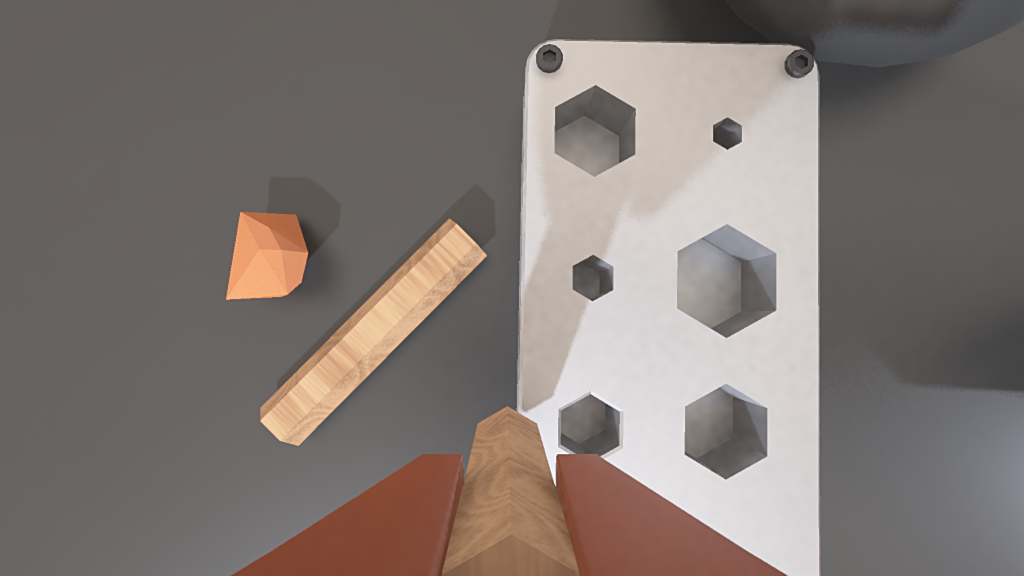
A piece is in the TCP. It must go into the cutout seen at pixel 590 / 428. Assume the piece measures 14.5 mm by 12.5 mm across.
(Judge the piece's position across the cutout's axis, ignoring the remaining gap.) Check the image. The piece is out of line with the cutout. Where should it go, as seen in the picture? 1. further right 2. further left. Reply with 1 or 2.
1

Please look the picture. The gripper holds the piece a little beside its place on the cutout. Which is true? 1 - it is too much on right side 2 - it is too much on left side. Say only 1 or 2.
2

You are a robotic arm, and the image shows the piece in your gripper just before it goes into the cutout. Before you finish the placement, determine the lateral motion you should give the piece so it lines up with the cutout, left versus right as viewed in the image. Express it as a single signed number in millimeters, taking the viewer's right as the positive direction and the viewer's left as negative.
+19.0 mm
